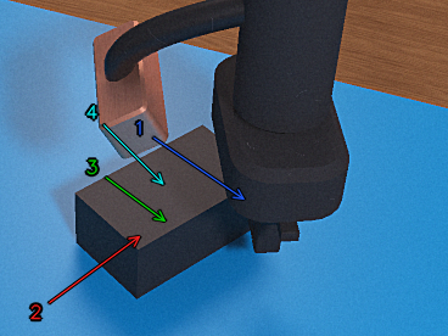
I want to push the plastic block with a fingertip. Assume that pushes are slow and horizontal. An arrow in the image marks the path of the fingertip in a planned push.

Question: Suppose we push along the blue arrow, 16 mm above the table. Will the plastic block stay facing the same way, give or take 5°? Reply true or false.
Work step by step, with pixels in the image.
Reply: The push goes from (153, 137) to (243, 198).
In the image, it goes mostly right.
The center of mass is at (170, 209).
The push's line passes above the center of mass.
Pushing right, above the center of mass, turns it clockwise.
Answer: false
